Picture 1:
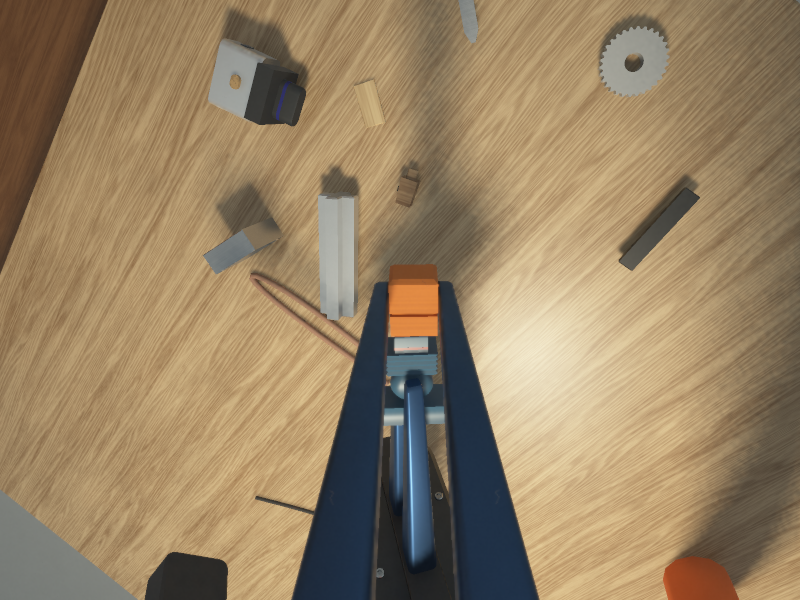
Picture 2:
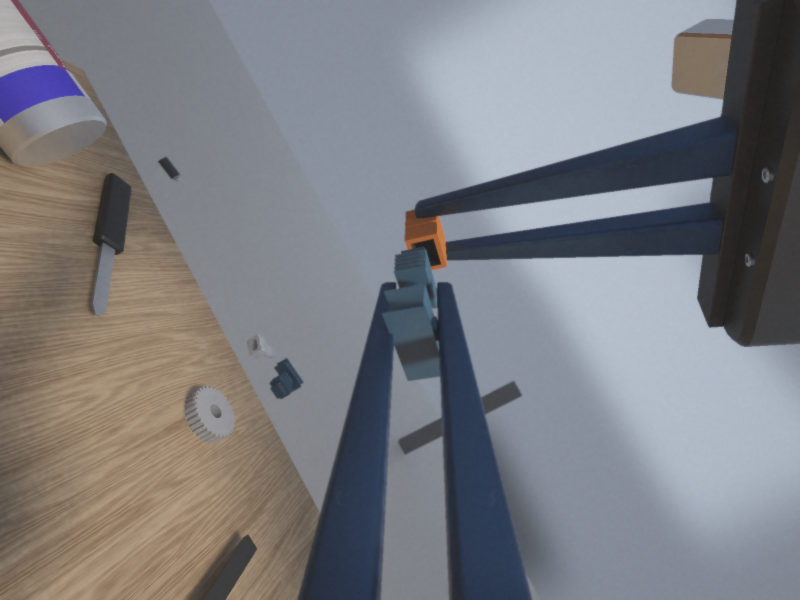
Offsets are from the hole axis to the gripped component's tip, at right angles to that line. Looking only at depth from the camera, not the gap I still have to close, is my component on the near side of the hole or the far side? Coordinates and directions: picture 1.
It's on the far side.
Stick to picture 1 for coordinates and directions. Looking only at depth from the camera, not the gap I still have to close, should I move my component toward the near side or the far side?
Toward the near side.
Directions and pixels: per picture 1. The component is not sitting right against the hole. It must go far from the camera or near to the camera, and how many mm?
Near to the camera, by 3.7 mm.
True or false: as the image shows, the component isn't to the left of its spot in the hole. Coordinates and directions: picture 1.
False
